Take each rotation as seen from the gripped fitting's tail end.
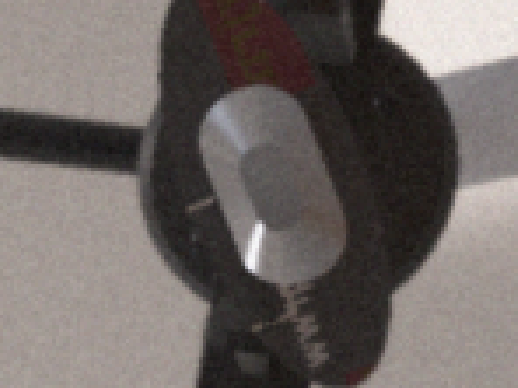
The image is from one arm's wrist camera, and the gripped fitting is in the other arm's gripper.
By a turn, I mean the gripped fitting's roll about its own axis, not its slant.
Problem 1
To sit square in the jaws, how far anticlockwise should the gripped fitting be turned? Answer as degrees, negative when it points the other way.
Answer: 31
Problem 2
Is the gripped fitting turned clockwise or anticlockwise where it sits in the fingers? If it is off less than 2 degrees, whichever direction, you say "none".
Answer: Clockwise
